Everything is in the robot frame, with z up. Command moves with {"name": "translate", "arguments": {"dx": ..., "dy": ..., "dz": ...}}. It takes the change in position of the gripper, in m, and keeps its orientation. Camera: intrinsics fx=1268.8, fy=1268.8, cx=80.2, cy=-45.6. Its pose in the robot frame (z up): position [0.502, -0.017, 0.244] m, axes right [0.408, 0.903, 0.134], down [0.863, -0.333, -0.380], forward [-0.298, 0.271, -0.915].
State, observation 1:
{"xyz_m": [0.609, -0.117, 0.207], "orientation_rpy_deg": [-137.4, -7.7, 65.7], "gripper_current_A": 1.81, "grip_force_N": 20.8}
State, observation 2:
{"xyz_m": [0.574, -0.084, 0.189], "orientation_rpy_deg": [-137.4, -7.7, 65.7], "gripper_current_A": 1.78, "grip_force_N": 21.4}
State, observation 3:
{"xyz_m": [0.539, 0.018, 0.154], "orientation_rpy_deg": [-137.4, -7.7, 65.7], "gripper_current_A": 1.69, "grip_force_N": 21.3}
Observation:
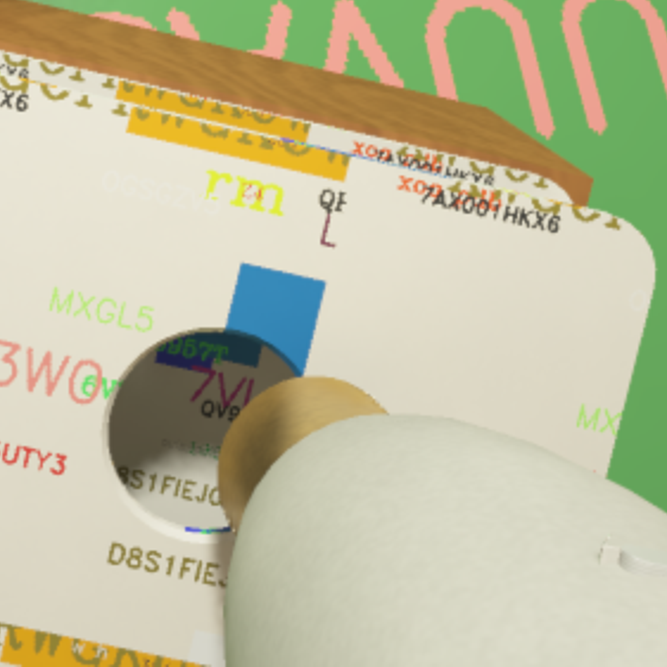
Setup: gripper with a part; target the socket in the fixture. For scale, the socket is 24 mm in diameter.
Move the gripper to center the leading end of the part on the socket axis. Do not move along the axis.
{"name": "translate", "arguments": {"dx": -0.004, "dy": -0.009, "dz": -0.001}}

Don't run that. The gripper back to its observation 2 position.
{"name": "translate", "arguments": {"dx": 0.035, "dy": -0.102, "dz": 0.035}}

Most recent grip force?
21.3 N
